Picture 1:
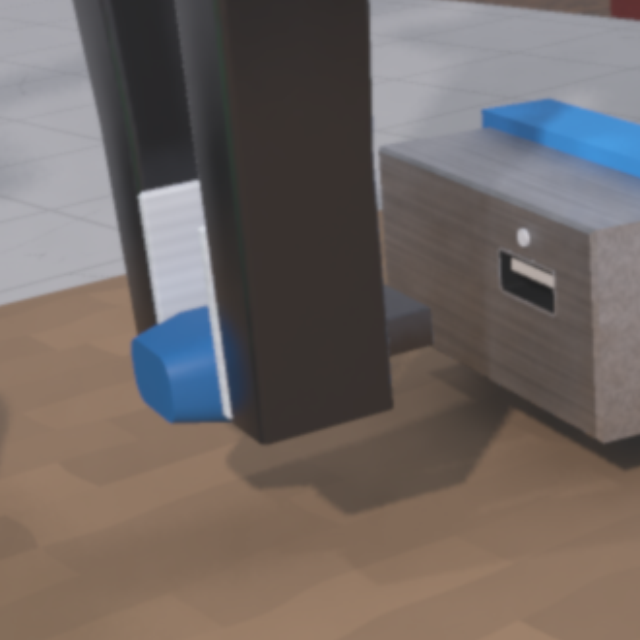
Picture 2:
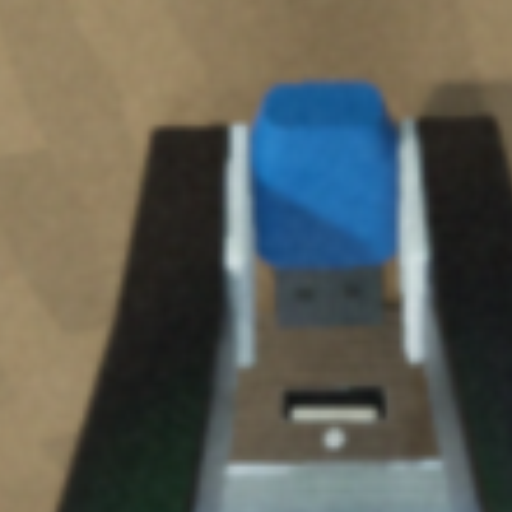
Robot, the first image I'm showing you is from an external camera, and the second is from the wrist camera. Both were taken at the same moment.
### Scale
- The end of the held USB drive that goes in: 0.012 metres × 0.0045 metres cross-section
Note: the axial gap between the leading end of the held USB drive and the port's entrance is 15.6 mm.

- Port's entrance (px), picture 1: (526, 281)
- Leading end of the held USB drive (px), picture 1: (408, 313)
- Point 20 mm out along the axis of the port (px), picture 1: (371, 313)
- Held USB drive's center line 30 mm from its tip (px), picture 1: (158, 378)
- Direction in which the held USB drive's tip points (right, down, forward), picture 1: [0.88, -0.23, 0.42]
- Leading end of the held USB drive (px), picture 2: (329, 314)
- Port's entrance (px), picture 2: (333, 404)
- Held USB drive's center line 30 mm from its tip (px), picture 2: (322, 109)
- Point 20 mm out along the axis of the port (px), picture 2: (331, 292)
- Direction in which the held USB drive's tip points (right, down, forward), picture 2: [0.06, 0.74, 0.66]
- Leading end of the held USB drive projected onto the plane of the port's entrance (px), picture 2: (331, 399)
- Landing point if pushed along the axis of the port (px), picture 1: (528, 287)

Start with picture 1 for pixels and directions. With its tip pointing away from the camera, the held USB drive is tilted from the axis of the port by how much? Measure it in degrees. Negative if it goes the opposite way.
-1

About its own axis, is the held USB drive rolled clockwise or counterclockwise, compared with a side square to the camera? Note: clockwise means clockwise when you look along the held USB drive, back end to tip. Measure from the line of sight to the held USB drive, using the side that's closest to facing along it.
Clockwise

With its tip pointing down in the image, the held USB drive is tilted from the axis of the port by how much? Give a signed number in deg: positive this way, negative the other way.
-3

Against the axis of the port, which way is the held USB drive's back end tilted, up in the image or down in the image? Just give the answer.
Down
